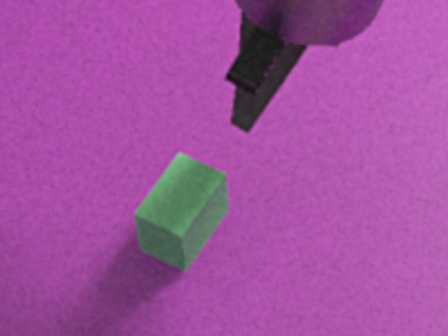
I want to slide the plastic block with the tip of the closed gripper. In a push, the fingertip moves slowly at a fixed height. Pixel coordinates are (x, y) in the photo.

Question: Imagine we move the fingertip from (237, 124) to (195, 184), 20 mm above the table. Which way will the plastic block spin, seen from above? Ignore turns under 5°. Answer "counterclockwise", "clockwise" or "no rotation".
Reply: no rotation
